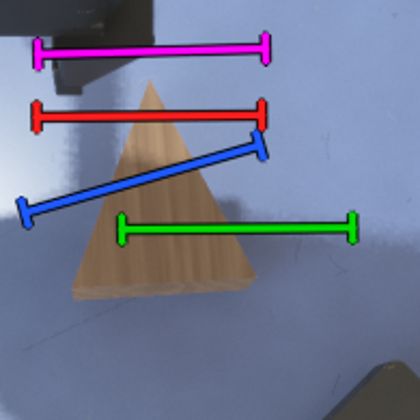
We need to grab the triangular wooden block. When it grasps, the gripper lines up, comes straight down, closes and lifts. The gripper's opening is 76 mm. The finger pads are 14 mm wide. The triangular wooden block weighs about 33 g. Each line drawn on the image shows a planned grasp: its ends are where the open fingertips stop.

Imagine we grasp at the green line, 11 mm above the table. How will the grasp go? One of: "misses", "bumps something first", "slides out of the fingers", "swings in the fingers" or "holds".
bumps something first
